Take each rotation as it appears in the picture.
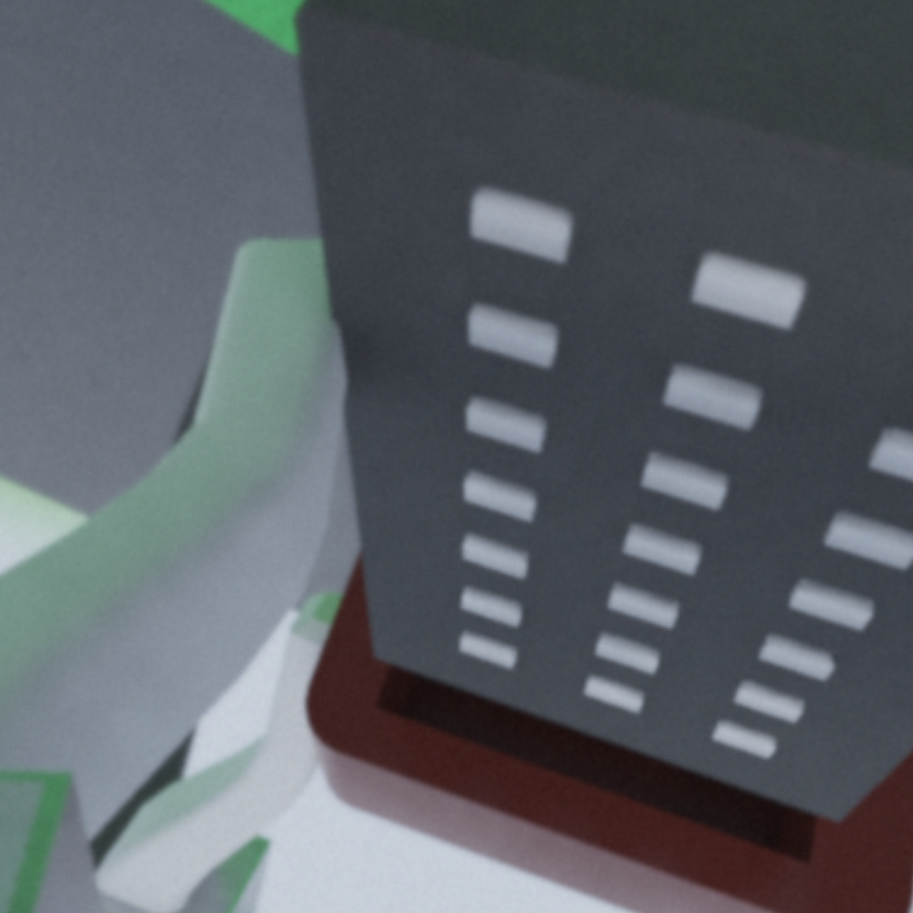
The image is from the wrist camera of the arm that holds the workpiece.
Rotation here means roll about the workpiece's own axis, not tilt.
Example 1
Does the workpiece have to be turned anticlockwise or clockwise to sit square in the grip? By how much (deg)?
Anticlockwise, 17°
